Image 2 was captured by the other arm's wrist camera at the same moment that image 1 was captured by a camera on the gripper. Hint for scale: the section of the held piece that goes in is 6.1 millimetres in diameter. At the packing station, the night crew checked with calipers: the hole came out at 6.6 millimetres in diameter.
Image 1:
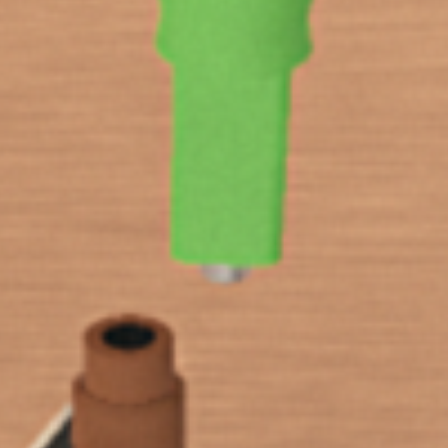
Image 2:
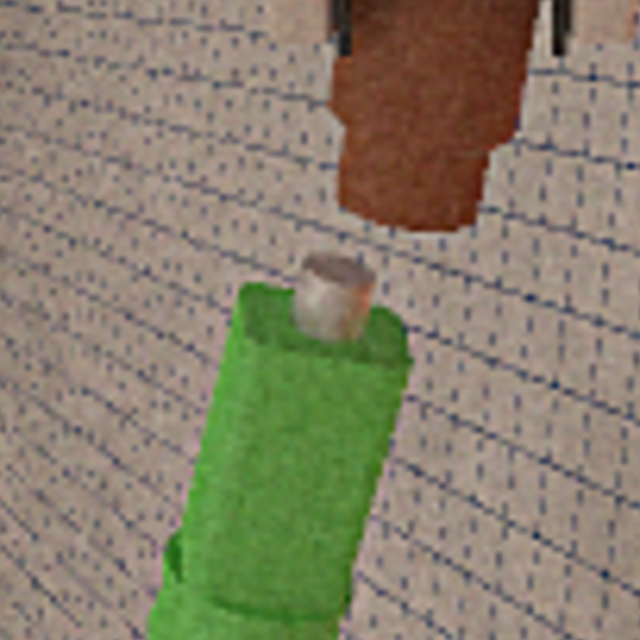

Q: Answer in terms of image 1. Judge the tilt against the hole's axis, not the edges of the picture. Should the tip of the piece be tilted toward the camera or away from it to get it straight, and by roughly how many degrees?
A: Toward the camera, 6°
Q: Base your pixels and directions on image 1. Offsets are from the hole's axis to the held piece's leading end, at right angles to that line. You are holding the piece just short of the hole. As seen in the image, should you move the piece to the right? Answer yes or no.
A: No
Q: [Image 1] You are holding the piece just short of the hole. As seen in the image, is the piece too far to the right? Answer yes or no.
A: Yes
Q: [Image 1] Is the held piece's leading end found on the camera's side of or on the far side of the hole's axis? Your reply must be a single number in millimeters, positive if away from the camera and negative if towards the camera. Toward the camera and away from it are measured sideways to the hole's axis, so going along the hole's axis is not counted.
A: -2.7
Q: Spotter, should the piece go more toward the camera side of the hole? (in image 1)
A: No
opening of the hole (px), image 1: (128, 336)
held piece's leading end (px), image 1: (225, 269)
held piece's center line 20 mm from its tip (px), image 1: (231, 111)
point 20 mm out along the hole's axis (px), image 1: (128, 179)
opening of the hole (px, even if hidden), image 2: (406, 203)
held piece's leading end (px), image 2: (340, 269)
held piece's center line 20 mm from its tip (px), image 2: (281, 487)
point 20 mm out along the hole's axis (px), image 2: (365, 444)
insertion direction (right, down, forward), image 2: [0.17, -0.81, -0.57]
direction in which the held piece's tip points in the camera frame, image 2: [0.26, -0.79, -0.55]
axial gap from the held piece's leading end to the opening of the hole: 10.4 mm
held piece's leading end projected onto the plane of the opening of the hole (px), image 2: (359, 147)
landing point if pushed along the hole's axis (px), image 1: (223, 349)
